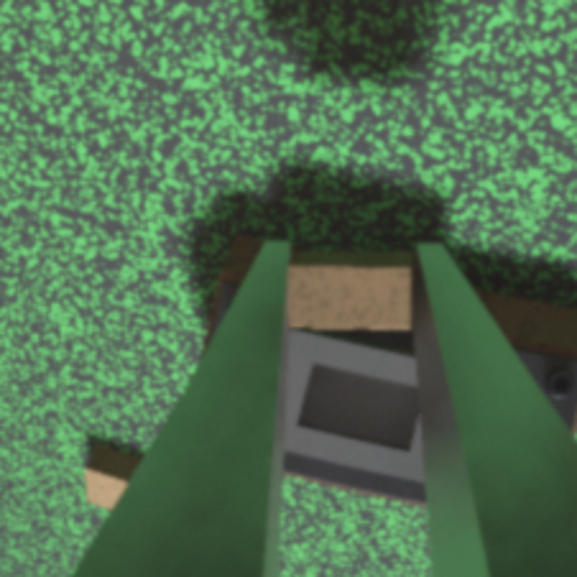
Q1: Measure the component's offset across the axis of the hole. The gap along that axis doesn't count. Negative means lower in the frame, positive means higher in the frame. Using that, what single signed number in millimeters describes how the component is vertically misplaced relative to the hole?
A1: +26.7 mm
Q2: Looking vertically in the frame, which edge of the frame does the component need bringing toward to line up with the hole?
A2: The bottom edge
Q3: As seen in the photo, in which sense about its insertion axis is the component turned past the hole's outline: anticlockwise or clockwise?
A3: anticlockwise
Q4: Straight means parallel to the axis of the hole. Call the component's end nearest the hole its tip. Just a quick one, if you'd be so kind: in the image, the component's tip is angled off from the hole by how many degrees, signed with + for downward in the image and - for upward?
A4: -6.6°
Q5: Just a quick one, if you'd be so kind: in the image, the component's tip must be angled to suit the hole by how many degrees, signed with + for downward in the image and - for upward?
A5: +6.6°
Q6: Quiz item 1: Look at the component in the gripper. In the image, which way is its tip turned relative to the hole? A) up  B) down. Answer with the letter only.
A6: A
